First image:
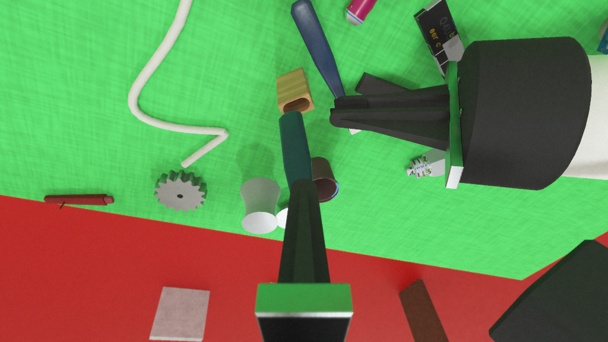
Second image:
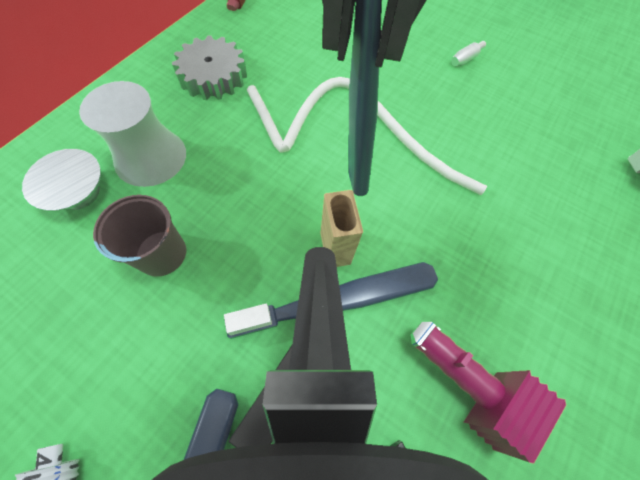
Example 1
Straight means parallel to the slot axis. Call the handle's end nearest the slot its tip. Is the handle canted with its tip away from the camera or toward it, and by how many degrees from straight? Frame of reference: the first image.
Tip toward the camera, 6°

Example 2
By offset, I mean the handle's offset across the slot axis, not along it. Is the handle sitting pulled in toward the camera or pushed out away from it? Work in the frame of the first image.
Pulled in toward the camera, 4 mm.

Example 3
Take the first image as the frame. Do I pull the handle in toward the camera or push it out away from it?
Push it out away from the camera, 4 mm.

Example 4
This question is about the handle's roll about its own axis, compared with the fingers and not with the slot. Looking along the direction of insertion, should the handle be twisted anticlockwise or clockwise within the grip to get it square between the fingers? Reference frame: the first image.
clockwise

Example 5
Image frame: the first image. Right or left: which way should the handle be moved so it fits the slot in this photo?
right

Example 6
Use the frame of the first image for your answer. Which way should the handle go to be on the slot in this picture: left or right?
right

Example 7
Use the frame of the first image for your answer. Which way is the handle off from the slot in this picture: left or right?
left
